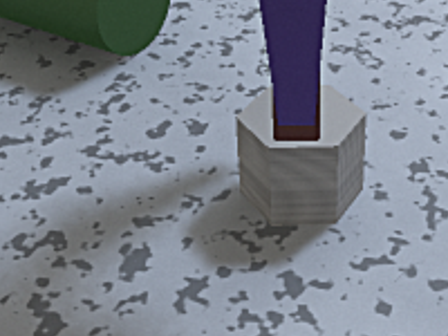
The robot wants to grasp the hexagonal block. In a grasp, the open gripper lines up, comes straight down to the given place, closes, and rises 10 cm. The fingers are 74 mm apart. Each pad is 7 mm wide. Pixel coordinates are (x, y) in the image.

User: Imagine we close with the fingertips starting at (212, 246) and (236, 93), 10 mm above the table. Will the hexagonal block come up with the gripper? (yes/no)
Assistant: no
